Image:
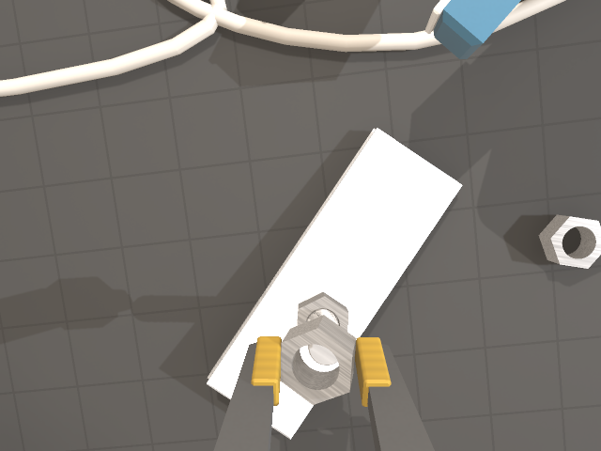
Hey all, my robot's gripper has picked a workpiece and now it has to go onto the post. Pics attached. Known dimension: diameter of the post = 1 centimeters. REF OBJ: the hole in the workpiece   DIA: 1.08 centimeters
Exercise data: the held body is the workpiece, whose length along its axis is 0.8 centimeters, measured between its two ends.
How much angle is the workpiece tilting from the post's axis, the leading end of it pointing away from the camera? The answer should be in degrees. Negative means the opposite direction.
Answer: -5.8
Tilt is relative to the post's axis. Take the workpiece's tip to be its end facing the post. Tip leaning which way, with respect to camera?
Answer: Toward the camera.
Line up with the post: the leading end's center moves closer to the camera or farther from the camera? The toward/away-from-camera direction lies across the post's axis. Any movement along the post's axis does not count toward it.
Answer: Farther
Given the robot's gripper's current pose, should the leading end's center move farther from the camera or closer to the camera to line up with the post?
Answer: Farther
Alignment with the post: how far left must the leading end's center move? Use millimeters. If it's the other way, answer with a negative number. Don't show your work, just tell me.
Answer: -1
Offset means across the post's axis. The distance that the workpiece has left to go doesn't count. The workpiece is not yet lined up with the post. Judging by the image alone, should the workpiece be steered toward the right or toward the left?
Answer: Toward the right
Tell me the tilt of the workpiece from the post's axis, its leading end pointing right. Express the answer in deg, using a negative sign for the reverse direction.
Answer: 13.4
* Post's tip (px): (326, 347)
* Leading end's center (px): (321, 350)
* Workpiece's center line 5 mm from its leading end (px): (318, 360)
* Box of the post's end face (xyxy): [308, 329, 345, 365]
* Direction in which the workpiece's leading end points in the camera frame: [0.21, -0.16, 0.96]
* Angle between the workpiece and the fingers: 18.4°
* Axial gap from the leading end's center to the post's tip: 9 mm
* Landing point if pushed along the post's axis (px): (320, 339)
